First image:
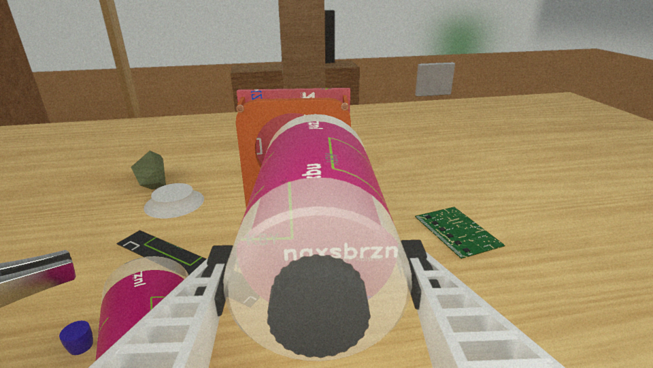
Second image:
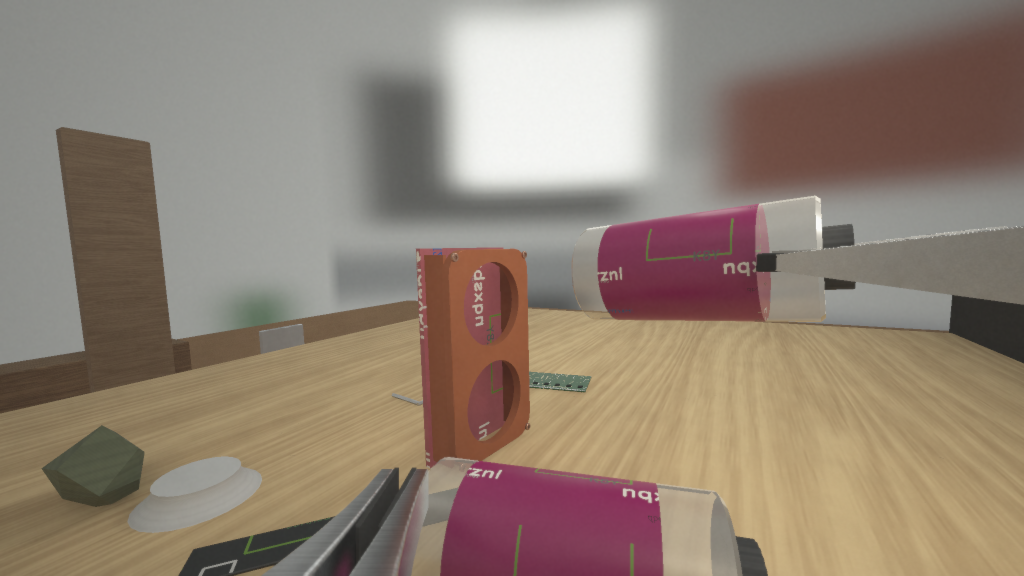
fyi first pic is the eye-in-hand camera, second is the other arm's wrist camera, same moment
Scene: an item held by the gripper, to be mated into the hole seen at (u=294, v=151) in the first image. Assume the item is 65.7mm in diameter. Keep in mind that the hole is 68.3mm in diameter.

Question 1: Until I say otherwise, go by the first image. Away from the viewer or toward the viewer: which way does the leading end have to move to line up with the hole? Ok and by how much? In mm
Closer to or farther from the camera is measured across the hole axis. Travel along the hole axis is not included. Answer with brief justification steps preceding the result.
The first image: leading end at (316,163), hole at (294,151)
The second image: leading end at (592,274), hole at (493,304)
Let g be the gap along the axis, d the offset away from the first image's camera, and s the offset to the right in the first image
s ≈ 16.4 mm
In the first image it looks 6.2 mm out along the axis: 0.39 g + 0.92 d - 0.06 s = 6.2
In the second image it looks 69.4 mm out along the axis: 0.77 g + 0.07 d + 0.64 s = 69.4
Solving: g = 78.8 mm, d = -25.6 mm
=> 25.6 mm away

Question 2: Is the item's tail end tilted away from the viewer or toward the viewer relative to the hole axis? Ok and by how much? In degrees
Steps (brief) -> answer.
If it were straight, the item would be seen about 25° from end-on
It's seen about 20° from end-on
Its tail end leans 25 - 20 = 5° toward the viewer, so its leading end points away from the viewer
=> 5° toward

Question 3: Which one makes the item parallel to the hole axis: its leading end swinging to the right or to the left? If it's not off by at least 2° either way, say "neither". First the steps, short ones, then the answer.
Leading end at (316,163)
50 mm back along its center line: (316,195)
If it were straight, that would be at (317,201)
The difference has a component of 1.0 px to the left
At about 1.85 px/mm, that's 1.0 / 1.85 = 0.5 mm
Its tail end leans asin(0.5 / 50) = 1° that way, so its leading end points to the right
=> neither
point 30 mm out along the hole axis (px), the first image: (293,166)
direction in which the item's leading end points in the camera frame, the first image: [-0.03, -0.39, 0.92]
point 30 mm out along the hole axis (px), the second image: (523,306)
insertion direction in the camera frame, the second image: [-0.80, -0.04, 0.60]
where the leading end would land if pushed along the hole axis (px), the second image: (506,272)
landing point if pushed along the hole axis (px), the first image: (315,123)

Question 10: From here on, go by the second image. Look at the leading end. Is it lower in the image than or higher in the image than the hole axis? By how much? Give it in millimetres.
26.7 mm higher

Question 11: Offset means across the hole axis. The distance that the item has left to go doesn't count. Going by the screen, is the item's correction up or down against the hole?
The correction is down on the screen.
